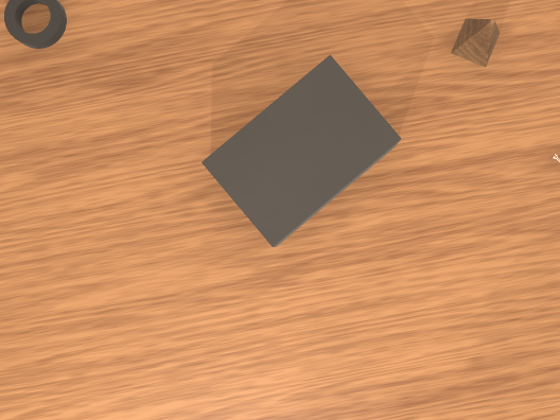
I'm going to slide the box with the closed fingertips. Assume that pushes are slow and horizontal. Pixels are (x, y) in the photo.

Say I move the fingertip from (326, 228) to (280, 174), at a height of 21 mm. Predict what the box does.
It slides, and turns clockwise by about 25° (seen from above).
